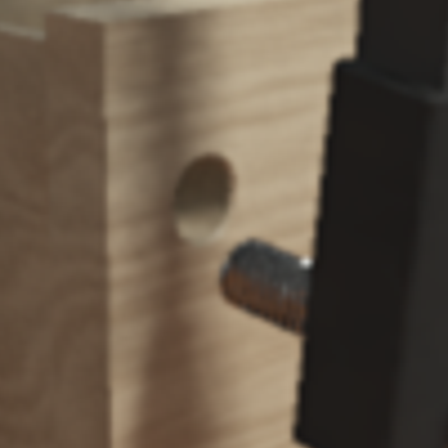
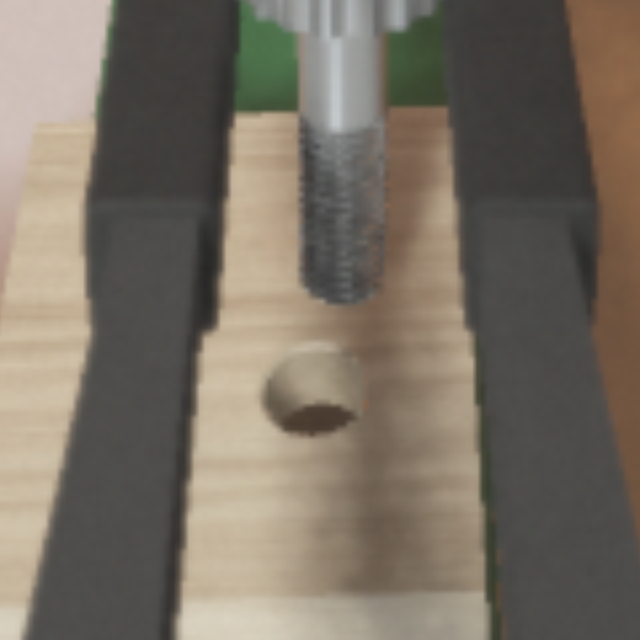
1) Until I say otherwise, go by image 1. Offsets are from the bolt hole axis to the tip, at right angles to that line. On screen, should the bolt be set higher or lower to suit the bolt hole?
higher

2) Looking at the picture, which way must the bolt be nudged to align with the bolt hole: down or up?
Up

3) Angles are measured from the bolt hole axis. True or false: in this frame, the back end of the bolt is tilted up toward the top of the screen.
False

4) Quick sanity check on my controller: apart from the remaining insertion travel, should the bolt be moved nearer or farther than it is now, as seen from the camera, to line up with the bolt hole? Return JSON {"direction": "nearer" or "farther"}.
{"direction": "farther"}

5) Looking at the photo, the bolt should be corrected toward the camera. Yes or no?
No
